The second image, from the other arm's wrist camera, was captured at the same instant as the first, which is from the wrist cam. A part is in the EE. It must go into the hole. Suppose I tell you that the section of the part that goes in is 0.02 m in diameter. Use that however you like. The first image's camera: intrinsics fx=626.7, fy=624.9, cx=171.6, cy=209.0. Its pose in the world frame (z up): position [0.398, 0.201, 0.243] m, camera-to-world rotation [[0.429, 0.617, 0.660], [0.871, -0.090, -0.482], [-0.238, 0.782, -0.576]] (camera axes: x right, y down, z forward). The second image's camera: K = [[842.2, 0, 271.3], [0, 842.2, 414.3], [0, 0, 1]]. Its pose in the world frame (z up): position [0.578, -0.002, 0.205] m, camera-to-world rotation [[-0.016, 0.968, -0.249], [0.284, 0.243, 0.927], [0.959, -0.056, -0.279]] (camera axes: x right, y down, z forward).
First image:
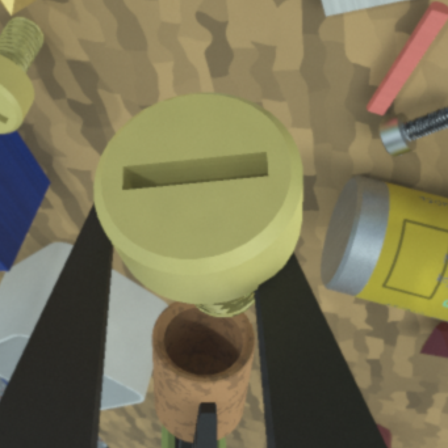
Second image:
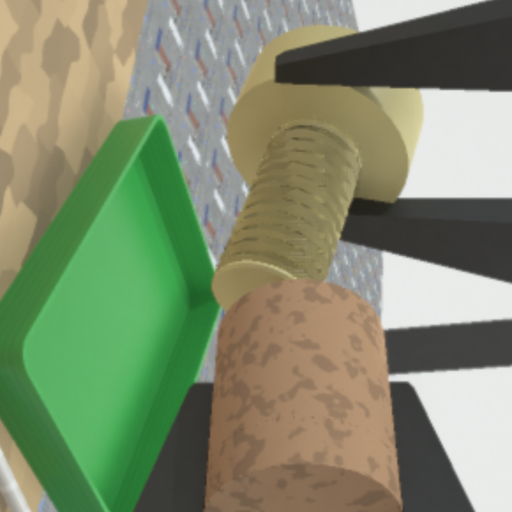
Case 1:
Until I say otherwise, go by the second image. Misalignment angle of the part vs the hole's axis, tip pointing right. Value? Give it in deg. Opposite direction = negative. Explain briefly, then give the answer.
Tip at [261, 301]
50 mm back along its center line: [330, 117]
If it were straight, that would be at [265, 146]
The difference has a component of 63.6 px right
At about 4.67 px/mm, that's 63.6 / 4.67 = 13.6 mm
Its rear end leans asin(13.6 / 50) = 16° that way, so its tip points left
Answer: -16
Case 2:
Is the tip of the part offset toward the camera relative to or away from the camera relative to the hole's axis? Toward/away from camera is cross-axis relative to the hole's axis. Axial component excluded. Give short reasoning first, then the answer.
The second image: tip at [261, 301], hole at [300, 340]
The first image: tip at [223, 281], hole at [203, 336]
Let g be the gap along the axis, d the offset away from the second image's camera, and s the offset to the right in the second image
s ≈ -6.8 mm
In the second image it looks 7.2 mm out along the axis: 0.71 g - 0.71 d - 0.02 s = 7.2
In the first image it looks 4.2 mm across the axis (right is positive): 0.99 d + 0.11 s = 4.2
Solving: g = 14.9 mm, d = 5.0 mm
Answer: Away
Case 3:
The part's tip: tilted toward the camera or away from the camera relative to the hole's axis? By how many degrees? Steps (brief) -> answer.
Tip at [261, 301]
50 mm back along its center line: [330, 117]
If it were straight, that would be at [265, 146]
The difference has a component of 36.1 px toward the camera
At about 4.2 px/mm, that's 36.1 / 4.2 = 8.6 mm
Its rear end leans asin(8.6 / 50) = 10° that way, so its tip points away from the camera
Answer: Away, 10 deg
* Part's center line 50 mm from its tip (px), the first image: [198, 185]
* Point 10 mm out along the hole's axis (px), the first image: [205, 314]
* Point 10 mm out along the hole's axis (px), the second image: [299, 299]
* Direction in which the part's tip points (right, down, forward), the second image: [-0.28, 0.83, -0.47]
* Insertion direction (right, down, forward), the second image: [-0.01, 0.77, -0.64]
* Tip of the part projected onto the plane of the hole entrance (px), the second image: [259, 361]
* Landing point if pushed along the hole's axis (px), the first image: [220, 314]
